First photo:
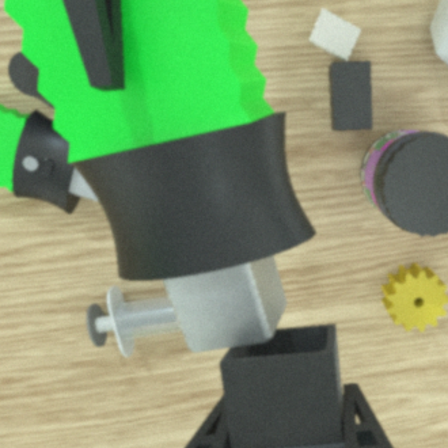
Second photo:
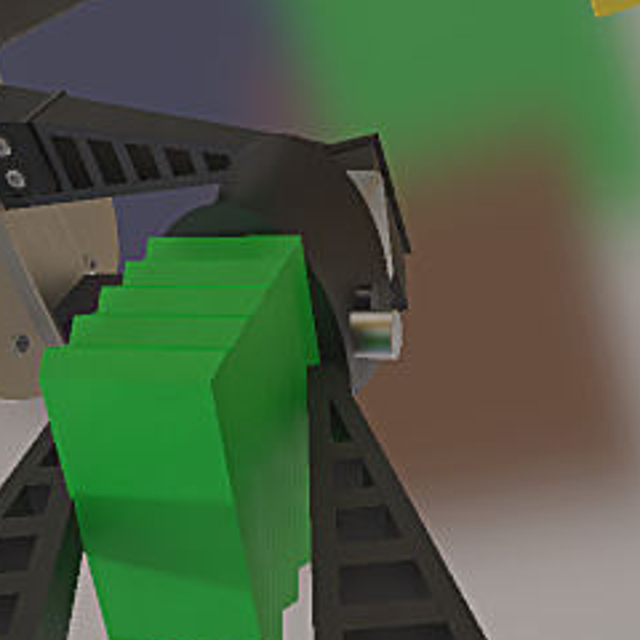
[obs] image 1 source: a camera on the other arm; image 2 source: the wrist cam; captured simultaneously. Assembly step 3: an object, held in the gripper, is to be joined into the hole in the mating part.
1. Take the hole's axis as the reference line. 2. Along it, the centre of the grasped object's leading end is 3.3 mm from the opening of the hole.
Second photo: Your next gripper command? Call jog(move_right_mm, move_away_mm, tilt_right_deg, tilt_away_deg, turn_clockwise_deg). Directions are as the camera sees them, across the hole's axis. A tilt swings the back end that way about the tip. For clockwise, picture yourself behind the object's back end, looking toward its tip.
jog(-0.8, 12.1, 13, 4, -7)
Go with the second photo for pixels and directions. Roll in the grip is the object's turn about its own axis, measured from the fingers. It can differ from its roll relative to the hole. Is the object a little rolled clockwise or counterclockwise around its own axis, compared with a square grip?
Counterclockwise
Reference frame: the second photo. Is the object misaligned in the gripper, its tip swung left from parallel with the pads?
No
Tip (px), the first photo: (241, 327)
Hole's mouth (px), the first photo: (283, 341)
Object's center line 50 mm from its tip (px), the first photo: (177, 135)
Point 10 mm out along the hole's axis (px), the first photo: (278, 303)
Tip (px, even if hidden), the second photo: (331, 224)
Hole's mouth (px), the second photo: (325, 269)
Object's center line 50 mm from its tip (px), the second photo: (246, 368)
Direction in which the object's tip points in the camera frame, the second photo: [0.23, -0.38, 0.90]
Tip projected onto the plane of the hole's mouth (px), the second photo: (331, 215)
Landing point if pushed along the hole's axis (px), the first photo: (243, 339)
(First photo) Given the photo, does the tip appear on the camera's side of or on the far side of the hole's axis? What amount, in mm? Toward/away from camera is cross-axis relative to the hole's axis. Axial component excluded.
Far side, 6 mm
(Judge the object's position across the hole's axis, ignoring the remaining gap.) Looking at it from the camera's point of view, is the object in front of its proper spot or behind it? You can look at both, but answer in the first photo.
behind
